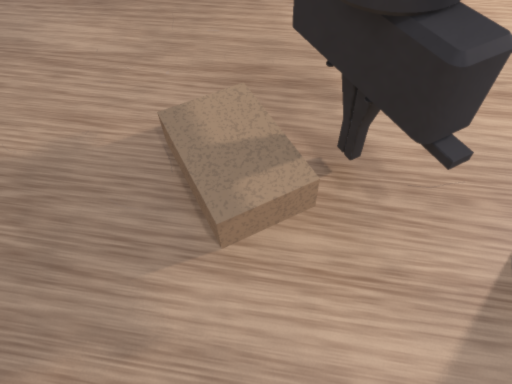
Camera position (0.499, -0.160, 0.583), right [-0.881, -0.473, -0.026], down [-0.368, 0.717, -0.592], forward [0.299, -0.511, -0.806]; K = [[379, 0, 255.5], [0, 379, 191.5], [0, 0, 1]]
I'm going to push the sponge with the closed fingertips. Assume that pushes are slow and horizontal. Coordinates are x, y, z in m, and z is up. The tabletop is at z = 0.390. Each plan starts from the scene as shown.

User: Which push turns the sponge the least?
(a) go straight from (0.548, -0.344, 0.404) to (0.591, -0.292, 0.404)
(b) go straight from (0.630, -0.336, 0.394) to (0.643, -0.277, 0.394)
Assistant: (a)

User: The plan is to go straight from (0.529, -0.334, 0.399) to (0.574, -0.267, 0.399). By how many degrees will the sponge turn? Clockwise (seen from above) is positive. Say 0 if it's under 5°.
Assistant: 35

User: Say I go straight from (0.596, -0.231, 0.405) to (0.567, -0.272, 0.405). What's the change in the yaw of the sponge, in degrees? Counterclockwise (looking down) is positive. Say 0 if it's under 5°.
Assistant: 24

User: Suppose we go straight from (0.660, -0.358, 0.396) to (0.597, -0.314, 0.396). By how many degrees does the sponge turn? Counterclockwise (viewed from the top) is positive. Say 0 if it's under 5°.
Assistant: -10
